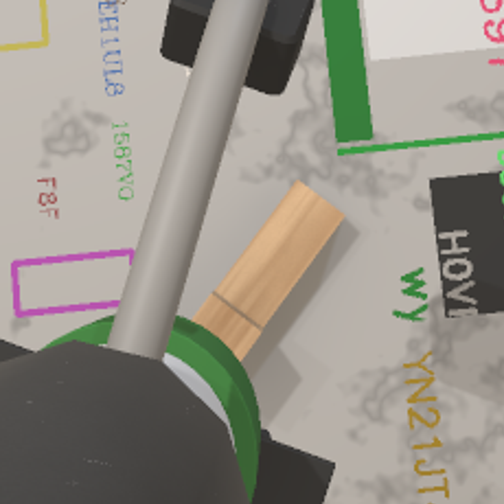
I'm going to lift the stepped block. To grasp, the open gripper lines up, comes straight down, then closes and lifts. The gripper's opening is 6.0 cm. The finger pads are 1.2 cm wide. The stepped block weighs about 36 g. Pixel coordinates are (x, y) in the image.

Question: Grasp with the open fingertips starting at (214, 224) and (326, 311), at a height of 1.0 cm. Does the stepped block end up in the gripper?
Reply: Yes.
